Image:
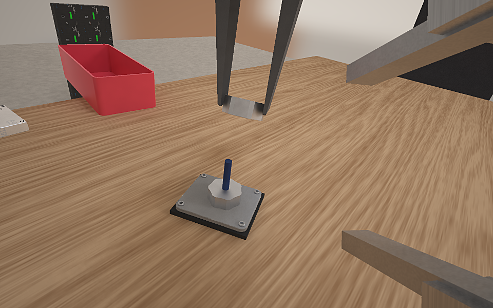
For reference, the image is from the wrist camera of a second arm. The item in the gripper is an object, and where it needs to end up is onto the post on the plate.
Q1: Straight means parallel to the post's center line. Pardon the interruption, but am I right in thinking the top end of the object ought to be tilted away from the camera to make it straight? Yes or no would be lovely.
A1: No
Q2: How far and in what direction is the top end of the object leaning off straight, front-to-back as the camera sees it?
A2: 19° away from the camera
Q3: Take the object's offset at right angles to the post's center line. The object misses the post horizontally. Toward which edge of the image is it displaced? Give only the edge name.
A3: right
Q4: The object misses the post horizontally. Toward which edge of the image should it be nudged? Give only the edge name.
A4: left
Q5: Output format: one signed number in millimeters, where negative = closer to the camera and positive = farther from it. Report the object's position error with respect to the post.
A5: -7.7
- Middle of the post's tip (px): (228, 160)
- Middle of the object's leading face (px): (242, 116)
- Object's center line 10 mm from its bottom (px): (245, 104)
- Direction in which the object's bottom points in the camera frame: [-0.23, 0.95, 0.19]
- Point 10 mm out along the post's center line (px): (229, 151)
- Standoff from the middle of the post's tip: 50.3 mm
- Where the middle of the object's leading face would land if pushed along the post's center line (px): (235, 166)
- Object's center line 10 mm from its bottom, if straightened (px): (243, 104)
